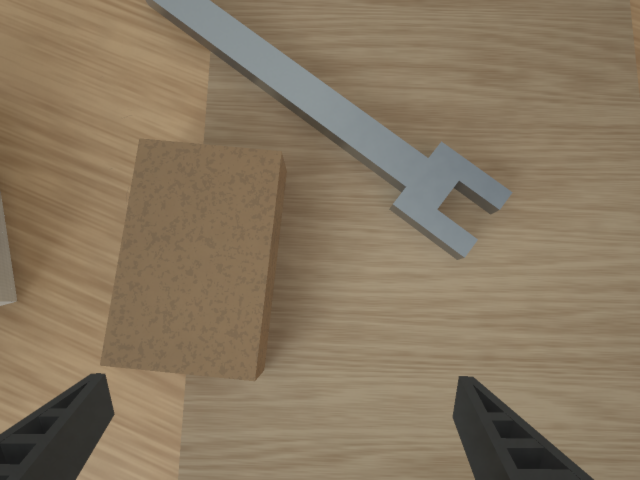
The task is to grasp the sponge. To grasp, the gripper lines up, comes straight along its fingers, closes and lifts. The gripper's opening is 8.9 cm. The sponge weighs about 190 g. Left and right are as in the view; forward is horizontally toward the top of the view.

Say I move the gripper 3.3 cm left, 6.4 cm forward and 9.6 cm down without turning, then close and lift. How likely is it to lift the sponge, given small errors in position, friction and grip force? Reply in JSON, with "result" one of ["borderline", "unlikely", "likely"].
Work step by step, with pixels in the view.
Open fingertips: (151, 224) and (324, 225)
Their height above the table: 1.4 cm
Way in: a finger hits the sponge at (135, 252).
Answer: {"result": "unlikely"}

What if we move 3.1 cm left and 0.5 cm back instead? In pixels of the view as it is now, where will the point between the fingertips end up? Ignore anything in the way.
(160, 416)

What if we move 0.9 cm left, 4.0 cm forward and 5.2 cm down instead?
(273, 262)

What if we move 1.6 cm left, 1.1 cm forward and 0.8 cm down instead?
(227, 348)

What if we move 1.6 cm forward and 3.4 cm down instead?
(292, 324)
